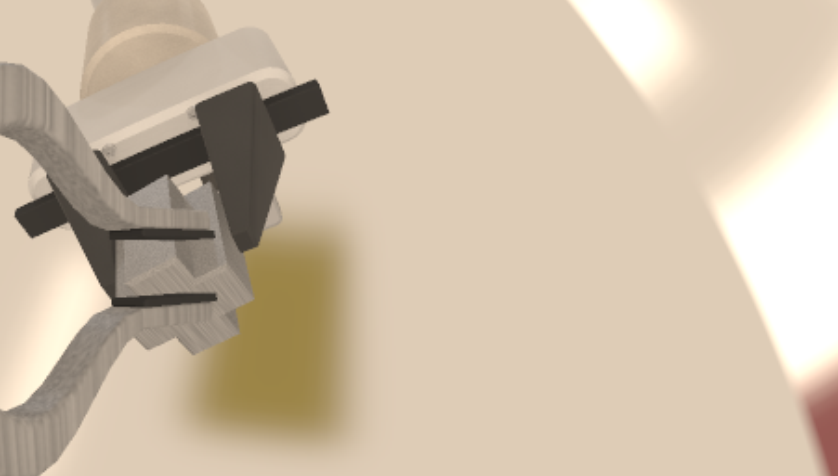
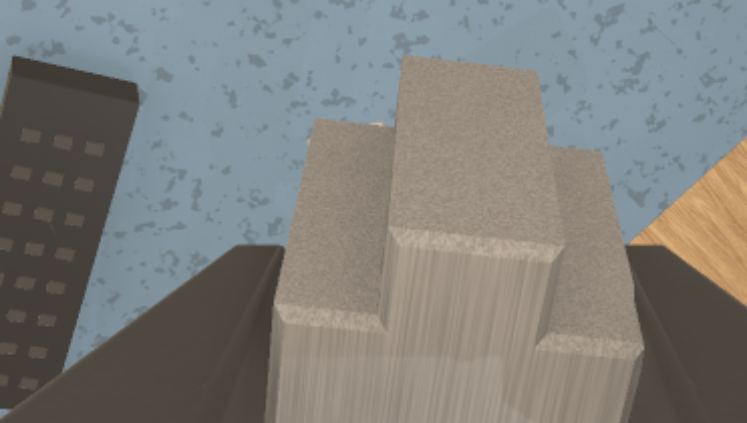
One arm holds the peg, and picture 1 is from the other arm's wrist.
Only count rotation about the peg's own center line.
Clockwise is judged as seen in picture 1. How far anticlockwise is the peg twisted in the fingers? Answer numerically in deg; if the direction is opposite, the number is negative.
7.5
